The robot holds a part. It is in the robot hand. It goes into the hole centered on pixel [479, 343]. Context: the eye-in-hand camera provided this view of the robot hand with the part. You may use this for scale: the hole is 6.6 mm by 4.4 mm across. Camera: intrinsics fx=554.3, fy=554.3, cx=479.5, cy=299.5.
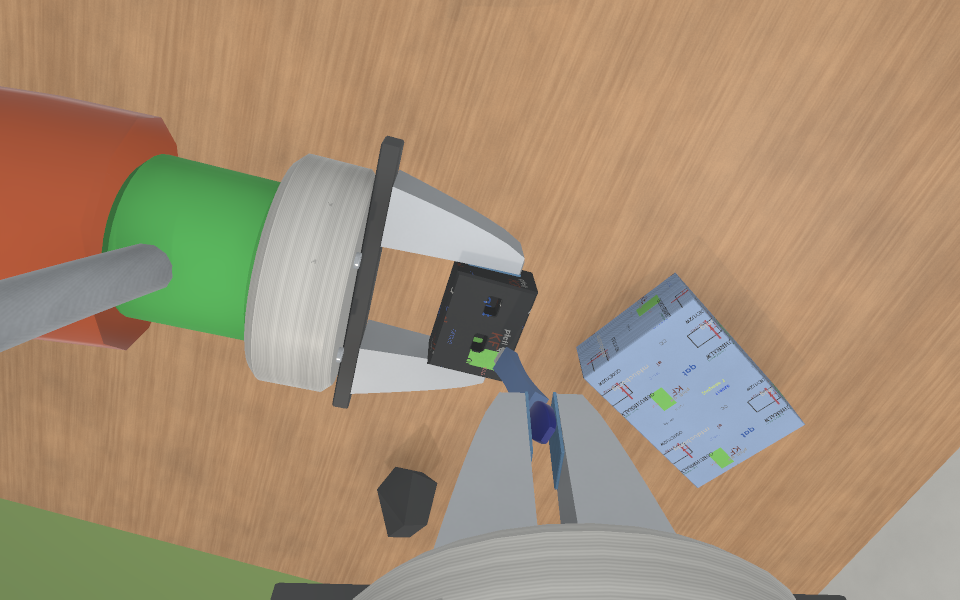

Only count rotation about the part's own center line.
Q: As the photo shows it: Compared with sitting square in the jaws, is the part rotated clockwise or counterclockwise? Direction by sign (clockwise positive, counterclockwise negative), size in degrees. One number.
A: 30
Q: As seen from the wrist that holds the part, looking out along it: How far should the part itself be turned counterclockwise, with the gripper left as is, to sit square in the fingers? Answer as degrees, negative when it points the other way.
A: 30
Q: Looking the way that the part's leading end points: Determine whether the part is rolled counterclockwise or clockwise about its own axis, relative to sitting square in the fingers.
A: clockwise
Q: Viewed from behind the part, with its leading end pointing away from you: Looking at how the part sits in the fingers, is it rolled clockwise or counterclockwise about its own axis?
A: clockwise
